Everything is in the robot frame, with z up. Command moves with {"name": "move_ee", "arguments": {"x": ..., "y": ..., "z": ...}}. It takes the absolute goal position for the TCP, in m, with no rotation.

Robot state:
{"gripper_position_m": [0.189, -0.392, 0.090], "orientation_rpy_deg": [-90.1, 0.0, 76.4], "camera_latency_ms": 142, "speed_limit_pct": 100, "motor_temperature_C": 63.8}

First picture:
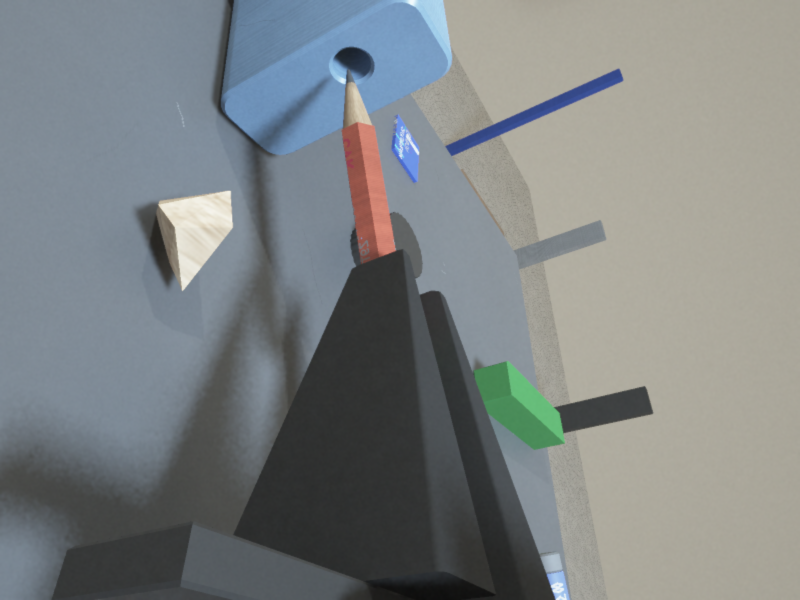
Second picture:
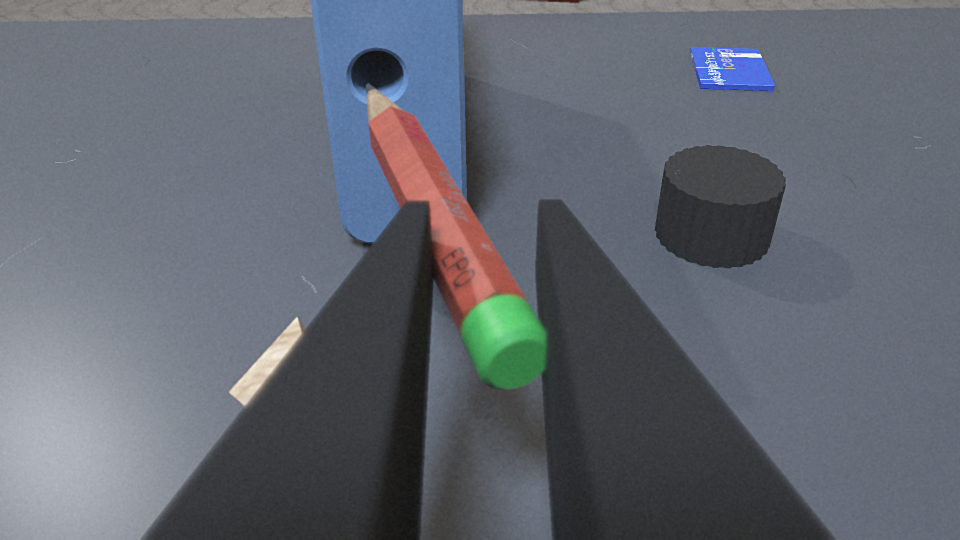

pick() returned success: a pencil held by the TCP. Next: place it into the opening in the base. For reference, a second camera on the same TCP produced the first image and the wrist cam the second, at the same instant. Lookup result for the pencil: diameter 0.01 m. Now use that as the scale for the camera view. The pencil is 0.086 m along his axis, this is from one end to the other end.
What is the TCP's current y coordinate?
-0.392 m
